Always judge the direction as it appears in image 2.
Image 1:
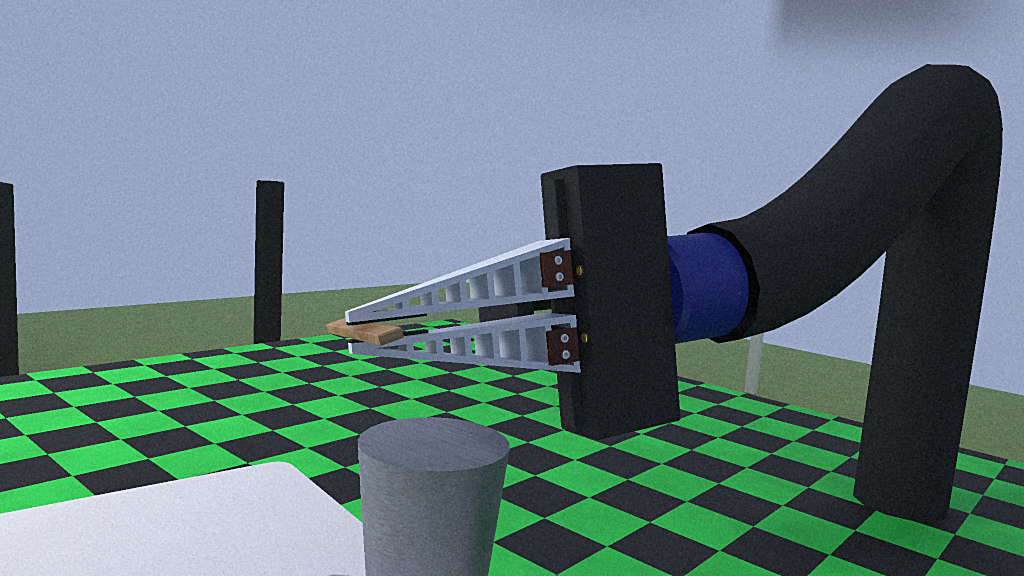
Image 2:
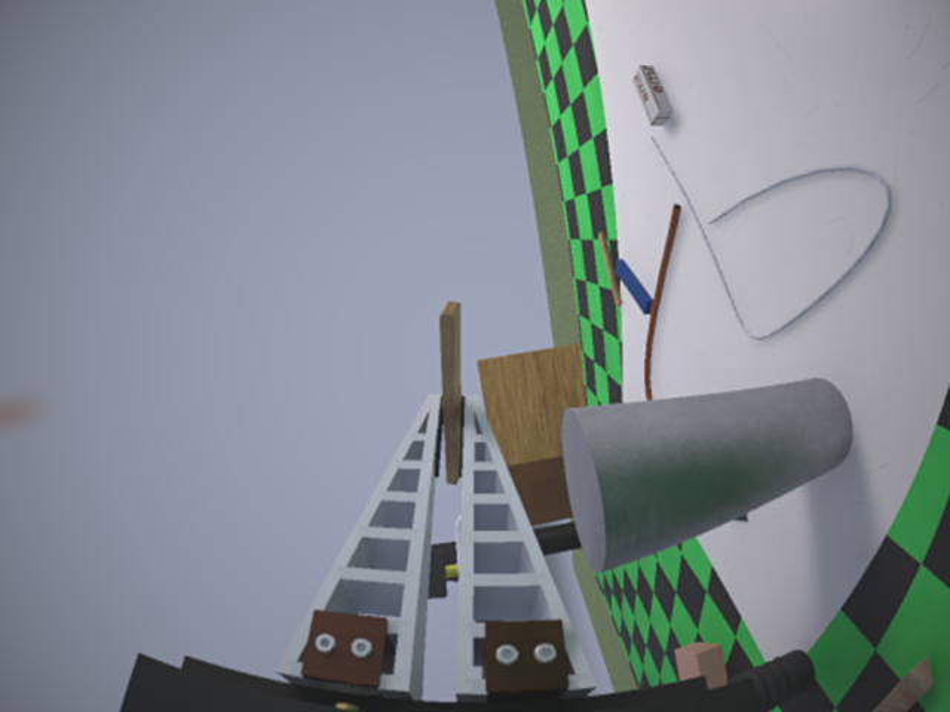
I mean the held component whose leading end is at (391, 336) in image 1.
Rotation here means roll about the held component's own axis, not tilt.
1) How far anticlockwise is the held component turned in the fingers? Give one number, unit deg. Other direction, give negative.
-12
